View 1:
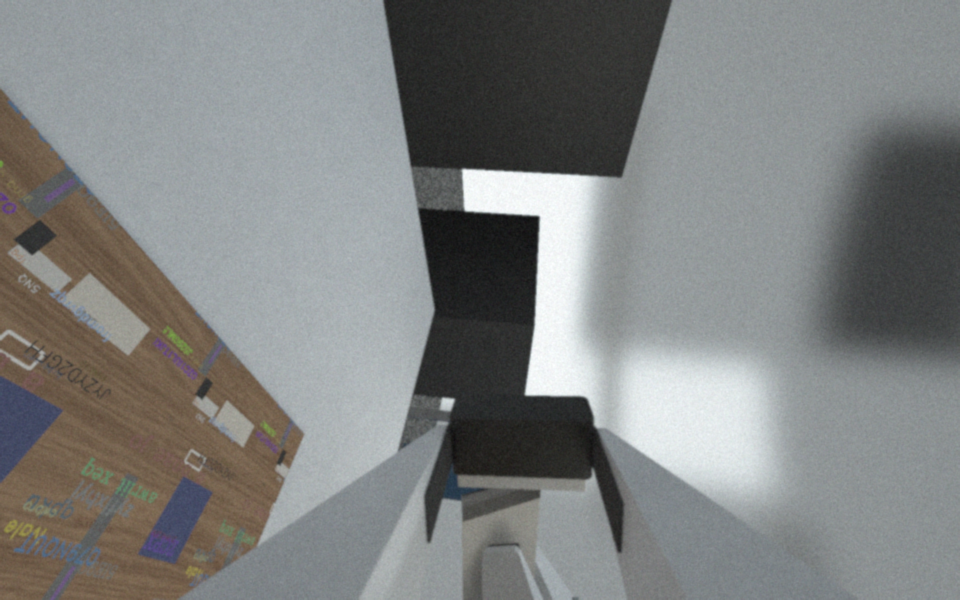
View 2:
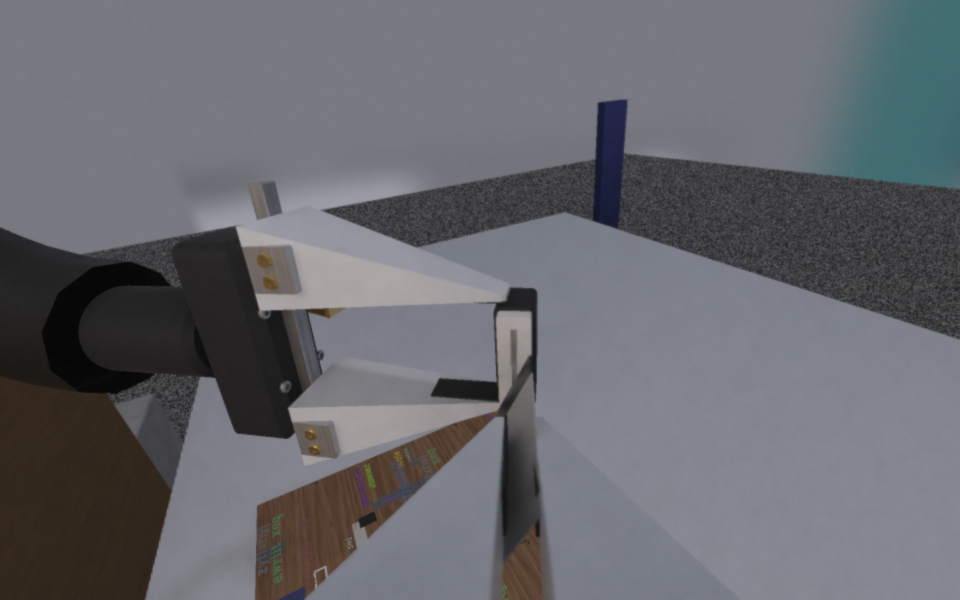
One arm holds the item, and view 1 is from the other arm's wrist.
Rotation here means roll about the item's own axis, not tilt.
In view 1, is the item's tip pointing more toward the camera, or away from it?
Toward

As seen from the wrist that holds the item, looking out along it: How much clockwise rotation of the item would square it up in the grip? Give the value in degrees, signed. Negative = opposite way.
-26.0

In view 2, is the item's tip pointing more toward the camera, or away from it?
Away
